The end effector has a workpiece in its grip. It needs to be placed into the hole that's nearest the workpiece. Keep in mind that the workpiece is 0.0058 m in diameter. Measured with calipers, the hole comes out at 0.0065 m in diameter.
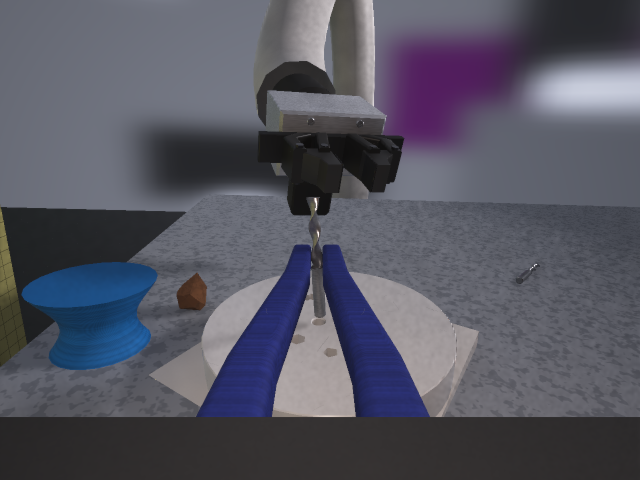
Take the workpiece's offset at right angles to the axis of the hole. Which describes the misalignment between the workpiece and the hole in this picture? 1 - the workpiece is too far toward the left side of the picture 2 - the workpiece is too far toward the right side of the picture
2
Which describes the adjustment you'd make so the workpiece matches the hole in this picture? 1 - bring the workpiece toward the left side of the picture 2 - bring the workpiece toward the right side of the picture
1
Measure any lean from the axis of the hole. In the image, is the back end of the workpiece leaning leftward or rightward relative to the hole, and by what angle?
Leftward, 3°
